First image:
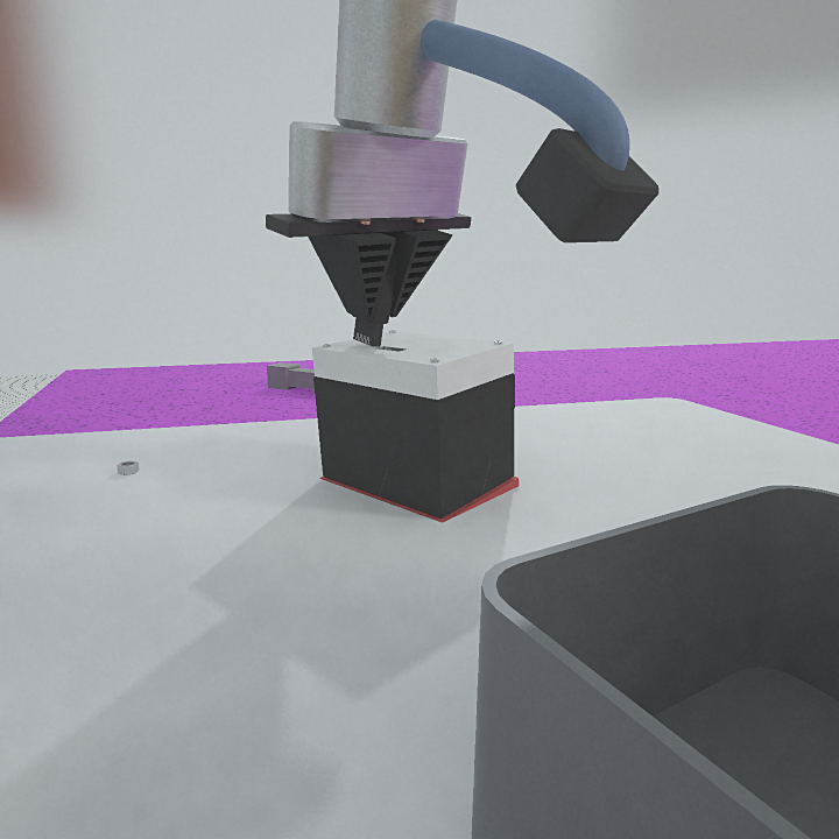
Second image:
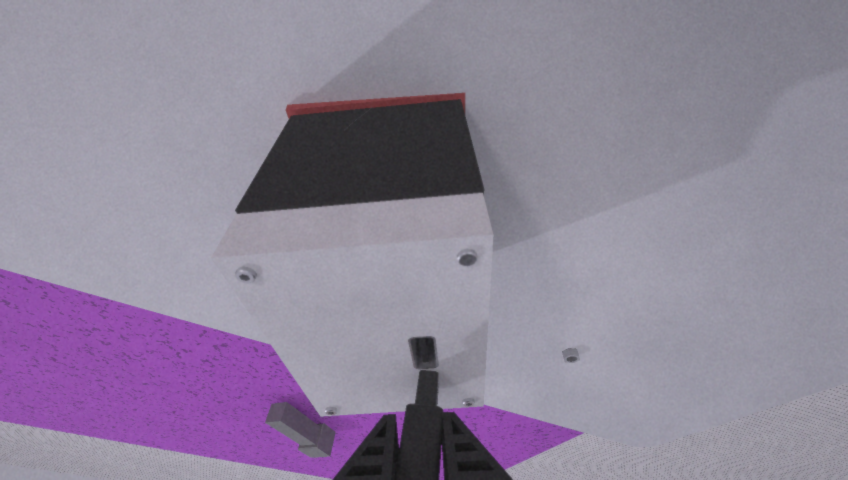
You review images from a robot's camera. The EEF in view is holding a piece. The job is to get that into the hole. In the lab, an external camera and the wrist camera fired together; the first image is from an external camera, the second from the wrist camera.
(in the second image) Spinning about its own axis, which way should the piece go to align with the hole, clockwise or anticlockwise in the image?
It should go anticlockwise.
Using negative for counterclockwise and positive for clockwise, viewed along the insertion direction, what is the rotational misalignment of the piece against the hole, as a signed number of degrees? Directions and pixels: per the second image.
+4°
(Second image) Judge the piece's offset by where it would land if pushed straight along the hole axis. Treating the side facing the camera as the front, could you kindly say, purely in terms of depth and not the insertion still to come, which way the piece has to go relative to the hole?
Toward the front
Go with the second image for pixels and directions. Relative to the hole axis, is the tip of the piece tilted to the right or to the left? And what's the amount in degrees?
Right, 8 deg
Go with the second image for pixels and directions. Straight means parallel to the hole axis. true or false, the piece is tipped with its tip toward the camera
false
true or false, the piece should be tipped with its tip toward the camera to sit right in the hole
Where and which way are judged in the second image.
true
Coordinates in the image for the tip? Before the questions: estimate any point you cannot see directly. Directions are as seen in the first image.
(366, 342)
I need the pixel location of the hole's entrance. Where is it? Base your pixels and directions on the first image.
(391, 348)
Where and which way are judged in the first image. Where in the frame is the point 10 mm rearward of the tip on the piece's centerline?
(369, 323)
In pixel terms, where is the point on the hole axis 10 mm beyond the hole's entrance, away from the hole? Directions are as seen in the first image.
(389, 328)
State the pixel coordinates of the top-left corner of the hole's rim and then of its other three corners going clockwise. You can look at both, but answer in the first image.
(374, 348), (383, 346), (407, 349), (398, 351)
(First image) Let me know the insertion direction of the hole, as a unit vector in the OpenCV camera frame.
[0.04, 0.95, 0.30]
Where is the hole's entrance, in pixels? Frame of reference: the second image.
(424, 353)
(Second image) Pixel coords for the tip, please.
(429, 385)
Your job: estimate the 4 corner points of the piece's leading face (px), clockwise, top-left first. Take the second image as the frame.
(419, 369), (438, 370), (438, 401), (419, 399)
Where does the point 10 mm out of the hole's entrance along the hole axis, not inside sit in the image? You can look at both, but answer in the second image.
(424, 386)
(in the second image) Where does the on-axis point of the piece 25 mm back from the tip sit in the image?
(419, 470)
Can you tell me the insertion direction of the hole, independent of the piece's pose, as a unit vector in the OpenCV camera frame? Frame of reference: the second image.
[-0.02, -0.67, 0.74]
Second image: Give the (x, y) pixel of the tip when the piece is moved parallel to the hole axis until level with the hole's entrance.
(428, 381)
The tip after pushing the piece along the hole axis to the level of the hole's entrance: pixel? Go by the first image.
(366, 345)
